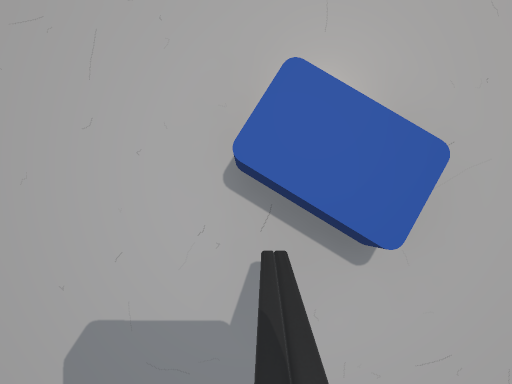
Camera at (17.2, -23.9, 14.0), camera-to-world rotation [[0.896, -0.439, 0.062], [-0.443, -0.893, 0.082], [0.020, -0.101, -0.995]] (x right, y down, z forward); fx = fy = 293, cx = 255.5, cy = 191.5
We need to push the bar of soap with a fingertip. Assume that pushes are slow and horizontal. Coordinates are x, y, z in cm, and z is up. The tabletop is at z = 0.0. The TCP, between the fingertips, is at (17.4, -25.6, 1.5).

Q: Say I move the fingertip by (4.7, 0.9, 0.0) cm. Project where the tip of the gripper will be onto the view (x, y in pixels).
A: (361, 188)

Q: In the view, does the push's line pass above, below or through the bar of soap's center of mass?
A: Below it

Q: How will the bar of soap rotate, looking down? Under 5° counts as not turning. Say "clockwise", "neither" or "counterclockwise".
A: counterclockwise

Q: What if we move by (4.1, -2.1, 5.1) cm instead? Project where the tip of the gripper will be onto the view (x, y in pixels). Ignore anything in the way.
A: (474, 283)

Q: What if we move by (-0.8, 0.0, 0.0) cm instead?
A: (256, 265)

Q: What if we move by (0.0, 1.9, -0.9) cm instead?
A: (252, 215)

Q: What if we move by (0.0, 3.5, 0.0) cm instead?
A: (236, 181)

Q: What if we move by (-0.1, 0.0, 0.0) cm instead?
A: (271, 257)
